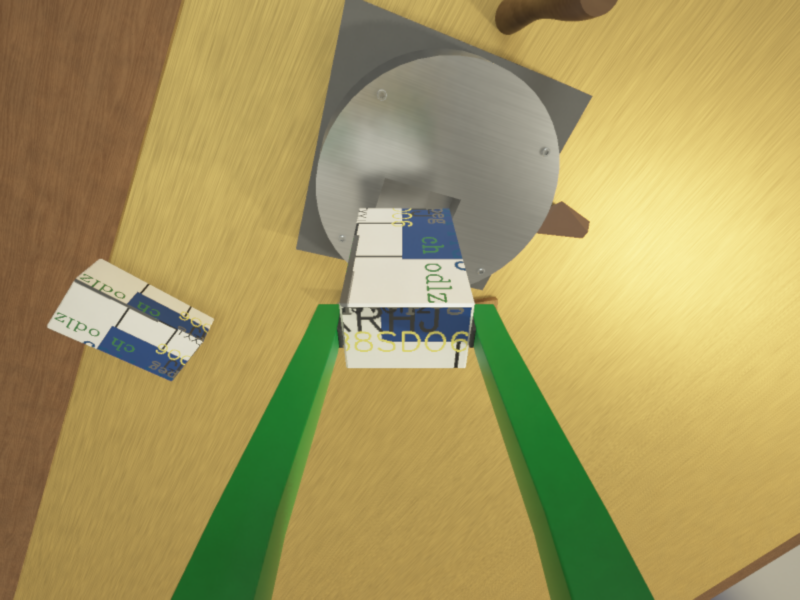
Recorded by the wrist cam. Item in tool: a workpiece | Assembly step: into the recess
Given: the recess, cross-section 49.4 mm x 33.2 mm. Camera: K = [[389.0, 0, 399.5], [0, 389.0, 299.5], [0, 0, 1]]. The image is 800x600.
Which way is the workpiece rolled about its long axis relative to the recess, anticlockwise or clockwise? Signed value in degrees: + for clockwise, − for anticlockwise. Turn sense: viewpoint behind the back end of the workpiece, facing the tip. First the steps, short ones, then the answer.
Across its tip, its midline runs from (363, 234) to (445, 234)
Matched to the recess, that would run from (364, 222) to (442, 246)
So it's rolled about 18° anticlockwise
Answer: -18
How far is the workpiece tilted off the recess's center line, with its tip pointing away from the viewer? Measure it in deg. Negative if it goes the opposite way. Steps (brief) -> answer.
If it were straight, the workpiece would be seen about 30° from end-on
It's seen about 26° from end-on
Its back end leans 30 - 26 = 4° toward the viewer, so its tip points away from the viewer
Answer: 4
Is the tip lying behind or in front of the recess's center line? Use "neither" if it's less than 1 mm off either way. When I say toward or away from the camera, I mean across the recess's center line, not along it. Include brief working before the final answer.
Tip at (404, 234), recess at (414, 213)
Gap along the axis ≈ 27.2 mm
Pushed straight in, it lands at (399, 213)
Its miss has a component of 4.4 px toward the viewer
Scale that way ≈ 1.46 px/mm
Offset = 4.4 / 1.46 = 3.0 mm
Answer: in front
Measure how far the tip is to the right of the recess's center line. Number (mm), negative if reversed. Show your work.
Tip at (404, 234), recess at (414, 213)
Gap along the axis ≈ 27.2 mm
Pushed straight in, it lands at (399, 213)
Its miss has a component of 14.9 px to the left
Scale that way ≈ 1.61 px/mm
Offset = 14.9 / 1.61 = 9.3 mm
Answer: -9.3
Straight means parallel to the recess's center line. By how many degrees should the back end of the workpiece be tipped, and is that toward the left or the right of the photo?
5°, toward the right.
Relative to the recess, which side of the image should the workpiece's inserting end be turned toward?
Left
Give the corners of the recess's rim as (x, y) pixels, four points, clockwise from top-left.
(385, 177), (461, 199), (440, 244), (369, 227)
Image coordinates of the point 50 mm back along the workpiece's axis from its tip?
(405, 282)
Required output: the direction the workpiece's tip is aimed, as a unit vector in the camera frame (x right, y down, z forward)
[0.00, -0.58, 0.81]
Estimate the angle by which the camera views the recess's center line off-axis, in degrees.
27°
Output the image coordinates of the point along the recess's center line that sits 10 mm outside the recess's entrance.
(417, 221)
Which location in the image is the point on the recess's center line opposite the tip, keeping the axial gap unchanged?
(421, 235)
